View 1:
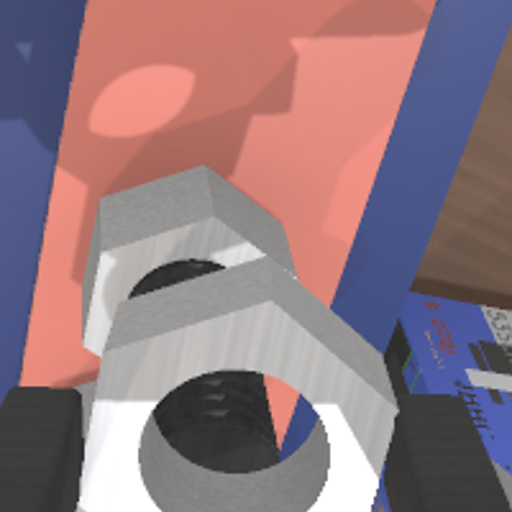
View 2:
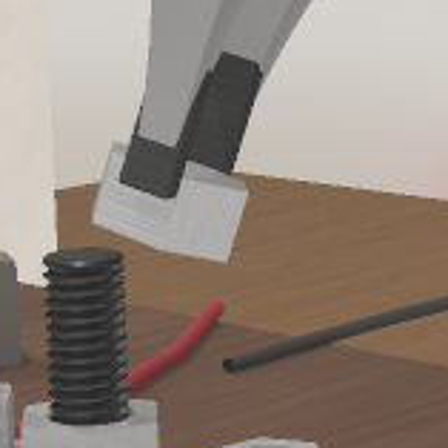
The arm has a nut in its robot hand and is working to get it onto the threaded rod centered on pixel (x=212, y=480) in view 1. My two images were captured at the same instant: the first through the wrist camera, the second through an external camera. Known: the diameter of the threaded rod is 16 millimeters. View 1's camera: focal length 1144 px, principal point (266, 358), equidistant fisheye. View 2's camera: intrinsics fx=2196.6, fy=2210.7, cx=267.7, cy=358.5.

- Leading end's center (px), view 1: (235, 397)
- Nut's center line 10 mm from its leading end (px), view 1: (234, 441)
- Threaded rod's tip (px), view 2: (83, 255)
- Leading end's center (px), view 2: (158, 236)
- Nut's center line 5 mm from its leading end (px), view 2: (166, 211)
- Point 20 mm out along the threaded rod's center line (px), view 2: (79, 149)
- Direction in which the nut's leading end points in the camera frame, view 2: [-0.30, 0.93, 0.19]
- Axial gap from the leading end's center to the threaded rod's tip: 4.3 mm
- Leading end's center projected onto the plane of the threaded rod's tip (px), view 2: (159, 259)
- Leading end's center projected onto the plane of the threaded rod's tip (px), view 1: (230, 369)

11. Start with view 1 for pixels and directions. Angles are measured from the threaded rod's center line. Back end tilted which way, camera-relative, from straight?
Toward the camera.

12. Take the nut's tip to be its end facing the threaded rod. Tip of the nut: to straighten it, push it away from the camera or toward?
Toward

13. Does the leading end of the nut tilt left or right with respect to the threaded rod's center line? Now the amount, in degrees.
Right, 5°

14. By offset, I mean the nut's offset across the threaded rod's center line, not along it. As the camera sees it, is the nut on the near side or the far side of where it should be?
the near side

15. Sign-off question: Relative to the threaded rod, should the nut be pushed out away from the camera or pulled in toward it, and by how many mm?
Out away from the camera, 15.2 mm

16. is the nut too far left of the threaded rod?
no

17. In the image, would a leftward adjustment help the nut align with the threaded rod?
Yes

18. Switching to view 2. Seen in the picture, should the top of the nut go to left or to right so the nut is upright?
left

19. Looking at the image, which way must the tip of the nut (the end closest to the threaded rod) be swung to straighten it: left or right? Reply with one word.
right

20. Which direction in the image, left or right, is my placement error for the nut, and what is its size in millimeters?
Right, 14.1 mm

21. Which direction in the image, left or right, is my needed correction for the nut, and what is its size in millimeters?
Left, 14.1 mm
